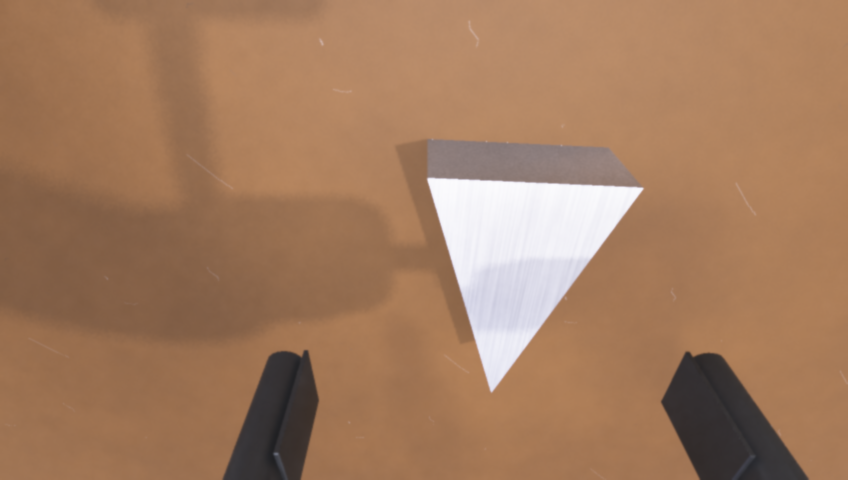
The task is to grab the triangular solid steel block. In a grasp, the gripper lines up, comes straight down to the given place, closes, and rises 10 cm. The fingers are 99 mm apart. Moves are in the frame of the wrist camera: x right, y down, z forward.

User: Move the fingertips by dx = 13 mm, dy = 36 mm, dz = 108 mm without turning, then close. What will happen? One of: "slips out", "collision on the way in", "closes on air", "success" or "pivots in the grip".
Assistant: closes on air

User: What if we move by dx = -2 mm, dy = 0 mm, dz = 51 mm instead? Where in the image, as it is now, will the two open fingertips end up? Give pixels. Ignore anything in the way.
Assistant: (342, 336) and (595, 337)
